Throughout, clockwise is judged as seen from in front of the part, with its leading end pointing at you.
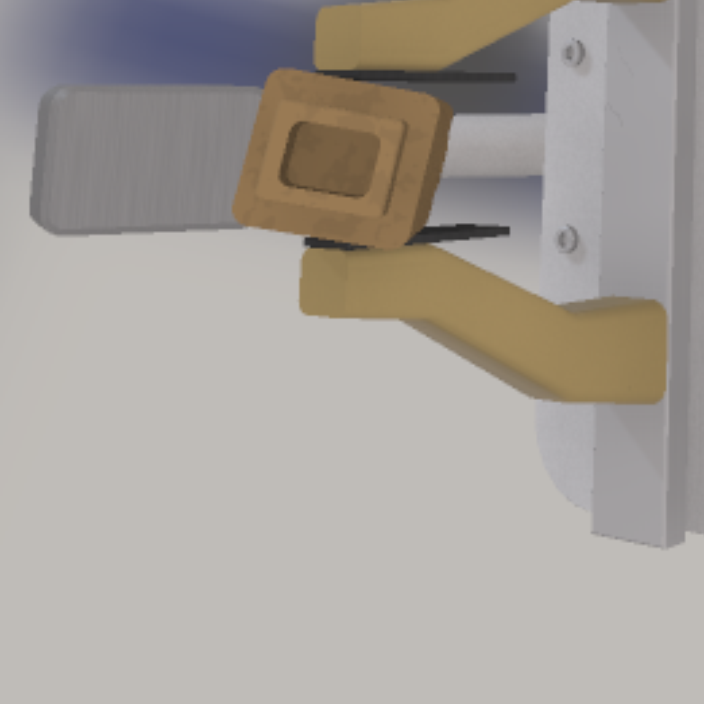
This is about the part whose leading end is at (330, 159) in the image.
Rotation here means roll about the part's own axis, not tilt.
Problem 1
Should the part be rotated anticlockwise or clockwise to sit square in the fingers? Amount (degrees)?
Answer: 11 deg anticlockwise
